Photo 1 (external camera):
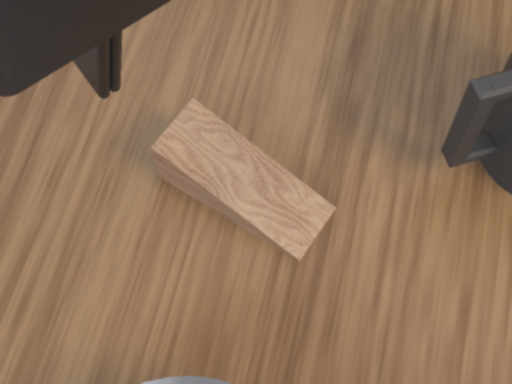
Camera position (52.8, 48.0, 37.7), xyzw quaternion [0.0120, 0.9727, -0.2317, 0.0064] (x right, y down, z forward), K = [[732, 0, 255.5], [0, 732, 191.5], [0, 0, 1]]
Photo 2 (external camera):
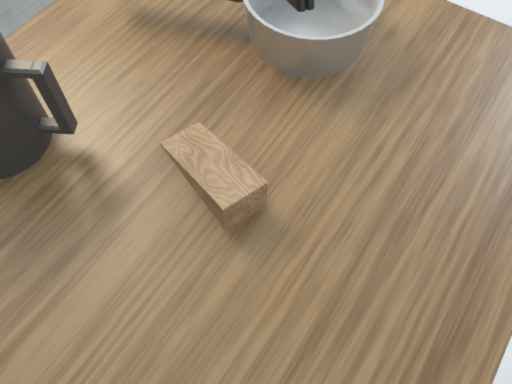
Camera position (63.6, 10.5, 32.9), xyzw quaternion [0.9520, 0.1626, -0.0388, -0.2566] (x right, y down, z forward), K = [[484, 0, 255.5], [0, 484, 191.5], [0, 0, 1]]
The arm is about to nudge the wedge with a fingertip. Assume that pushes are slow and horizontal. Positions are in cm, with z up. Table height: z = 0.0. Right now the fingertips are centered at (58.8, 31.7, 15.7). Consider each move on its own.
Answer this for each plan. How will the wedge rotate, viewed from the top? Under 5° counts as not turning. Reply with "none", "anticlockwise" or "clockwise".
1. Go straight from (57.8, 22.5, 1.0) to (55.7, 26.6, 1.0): none
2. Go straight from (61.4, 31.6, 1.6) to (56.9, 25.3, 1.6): clockwise
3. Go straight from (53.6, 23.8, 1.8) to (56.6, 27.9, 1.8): anticlockwise
